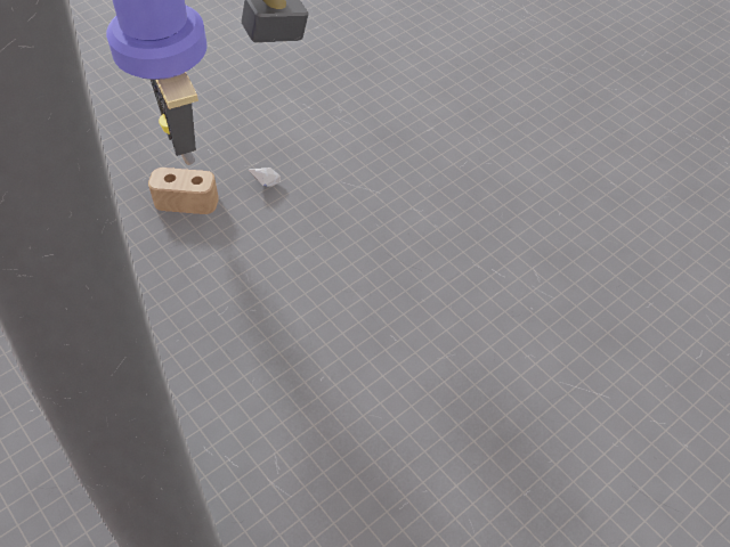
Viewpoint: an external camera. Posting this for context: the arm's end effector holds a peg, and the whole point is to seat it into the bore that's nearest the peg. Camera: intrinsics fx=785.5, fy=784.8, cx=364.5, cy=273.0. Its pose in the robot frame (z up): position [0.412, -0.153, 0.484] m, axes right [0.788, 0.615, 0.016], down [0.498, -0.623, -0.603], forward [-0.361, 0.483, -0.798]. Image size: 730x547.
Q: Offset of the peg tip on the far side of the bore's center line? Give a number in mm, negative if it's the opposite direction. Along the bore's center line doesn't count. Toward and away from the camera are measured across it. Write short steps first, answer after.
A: Tip at (190, 161), bore at (197, 180)
Gap along the axis ≈ 16.5 mm
Pushed straight in, it lands at (193, 176)
Its miss has a component of 5.0 px away from the camera
Scale that way ≈ 0.89 px/mm
Offset = 5.0 / 0.89 = 5.6 mm
So: 5.6

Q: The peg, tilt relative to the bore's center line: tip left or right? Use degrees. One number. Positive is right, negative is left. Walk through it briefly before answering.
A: Tip at (190, 161)
10 mm back along its center line: (186, 153)
If it were straight, that would be at (188, 152)
The difference has a component of 2.2 px left
At about 1.31 px/mm, that's 2.2 / 1.31 = 1.7 mm
Its rear end leans asin(1.7 / 10) = 10° that way, so its tip points right
So: 10

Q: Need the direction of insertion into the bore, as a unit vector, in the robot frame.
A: [0.00, 0.00, -1.00]

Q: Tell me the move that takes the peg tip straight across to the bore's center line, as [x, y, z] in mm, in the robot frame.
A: [5.7, -1.6, 0.0]

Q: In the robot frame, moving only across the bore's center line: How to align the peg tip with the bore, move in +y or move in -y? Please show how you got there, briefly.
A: Move right ≈ 2.0 mm, along [0.58, 0.81, 0.00]
Move away from the camera ≈ -5.6 mm, along [-0.81, 0.58, 0.00]
y: 2.0 × 0.81 + -5.6 × 0.58 = -1.6 mm
So: -y

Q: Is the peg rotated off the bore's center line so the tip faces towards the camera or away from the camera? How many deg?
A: Hard to tell from this view: probably between 23° towards and 13° away. I'd look again from closer, or from another side.
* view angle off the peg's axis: 43°
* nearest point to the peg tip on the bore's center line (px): (193, 165)
